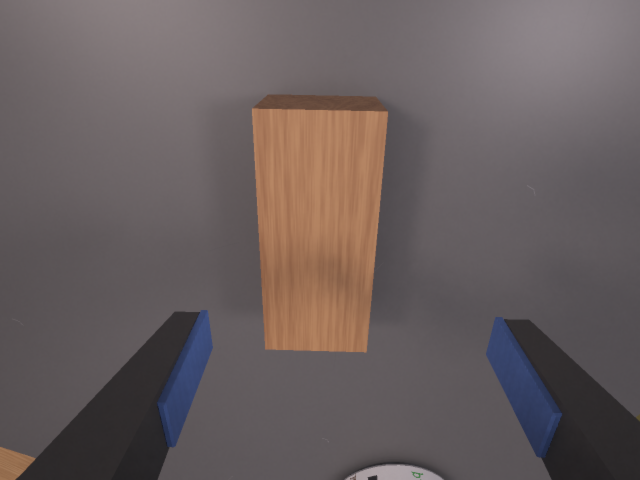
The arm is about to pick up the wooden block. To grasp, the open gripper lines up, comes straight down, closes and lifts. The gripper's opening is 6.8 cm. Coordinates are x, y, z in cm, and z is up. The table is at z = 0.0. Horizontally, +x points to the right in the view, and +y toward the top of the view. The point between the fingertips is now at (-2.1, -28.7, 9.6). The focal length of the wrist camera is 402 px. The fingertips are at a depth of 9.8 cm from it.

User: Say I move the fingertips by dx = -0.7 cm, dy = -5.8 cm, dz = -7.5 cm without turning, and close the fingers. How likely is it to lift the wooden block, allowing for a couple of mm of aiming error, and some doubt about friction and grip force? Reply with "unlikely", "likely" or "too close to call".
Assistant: likely

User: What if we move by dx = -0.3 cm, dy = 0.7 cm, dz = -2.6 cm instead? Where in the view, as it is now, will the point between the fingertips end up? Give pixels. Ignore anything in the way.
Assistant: (336, 254)

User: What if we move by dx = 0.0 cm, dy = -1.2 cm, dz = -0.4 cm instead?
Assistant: (347, 360)
